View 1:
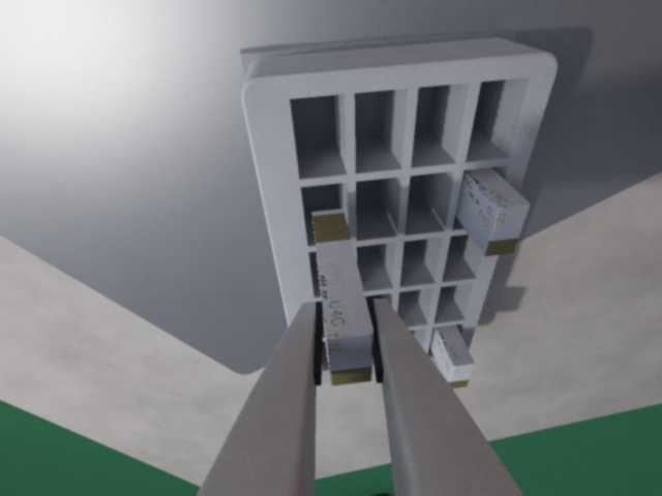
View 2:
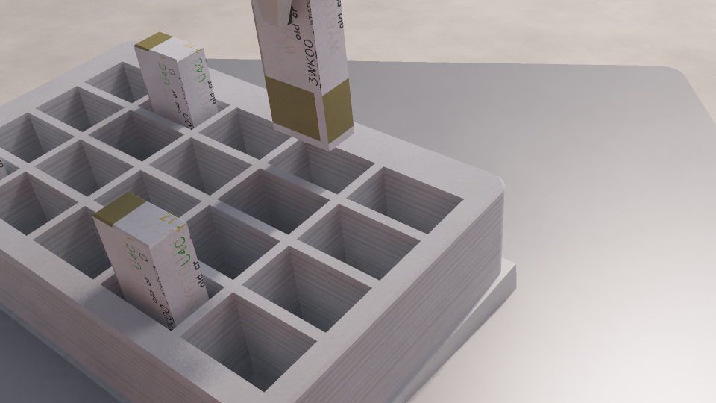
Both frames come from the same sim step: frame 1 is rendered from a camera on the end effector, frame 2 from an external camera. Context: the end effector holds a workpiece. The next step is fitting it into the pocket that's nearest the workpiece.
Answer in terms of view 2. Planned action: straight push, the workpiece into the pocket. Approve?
Yes. It's lined up and straight, so push it straight in.
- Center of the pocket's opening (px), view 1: (326, 216)
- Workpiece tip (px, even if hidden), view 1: (329, 234)
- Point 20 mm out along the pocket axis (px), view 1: (332, 247)
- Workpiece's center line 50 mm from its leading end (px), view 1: (348, 345)
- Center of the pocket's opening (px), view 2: (320, 163)
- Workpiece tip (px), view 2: (313, 132)
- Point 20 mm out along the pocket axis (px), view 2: (312, 106)
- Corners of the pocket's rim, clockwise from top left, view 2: (266, 163), (305, 135), (375, 163), (337, 194)
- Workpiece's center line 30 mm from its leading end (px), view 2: (300, 39)
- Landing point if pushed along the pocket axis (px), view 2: (318, 162)
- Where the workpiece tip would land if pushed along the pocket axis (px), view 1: (326, 218)
